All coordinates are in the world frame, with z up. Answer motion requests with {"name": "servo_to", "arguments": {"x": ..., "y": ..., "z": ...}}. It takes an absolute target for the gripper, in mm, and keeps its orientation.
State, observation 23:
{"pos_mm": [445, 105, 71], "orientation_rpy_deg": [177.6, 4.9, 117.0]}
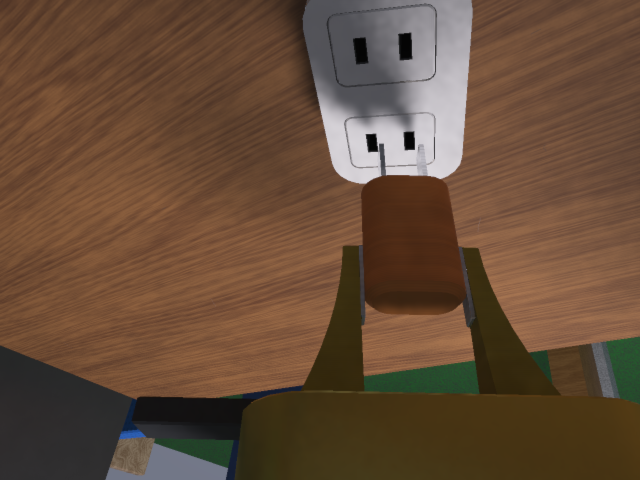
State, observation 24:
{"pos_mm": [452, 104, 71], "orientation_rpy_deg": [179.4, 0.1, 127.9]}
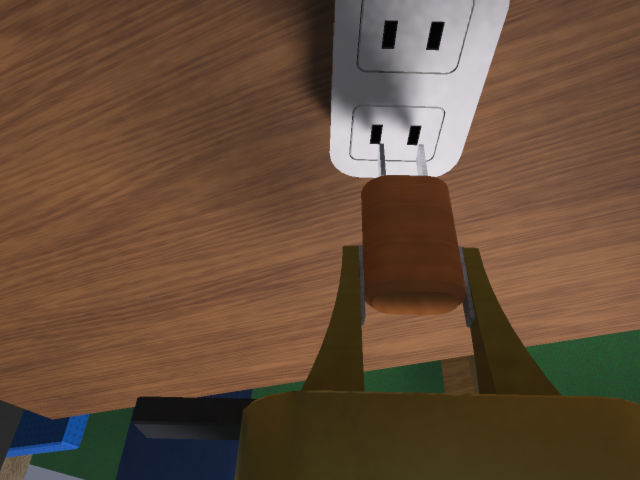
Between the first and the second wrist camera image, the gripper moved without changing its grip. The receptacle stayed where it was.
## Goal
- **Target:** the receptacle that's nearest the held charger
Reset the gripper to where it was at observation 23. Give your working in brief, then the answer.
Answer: Now at [452, 104, 71]
Move by [-7, 1, 0]
x: 452 - 7 = 445
y: 104 + 1 = 105
z: 71 + 0 = 71
Answer: {"name": "servo_to", "arguments": {"x": 445, "y": 105, "z": 71}}
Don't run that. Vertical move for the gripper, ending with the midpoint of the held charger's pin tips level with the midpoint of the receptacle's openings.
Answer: {"name": "servo_to", "arguments": {"x": 452, "y": 104, "z": 64}}
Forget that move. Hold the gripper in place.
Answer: {"name": "servo_to", "arguments": {"x": 452, "y": 104, "z": 71}}
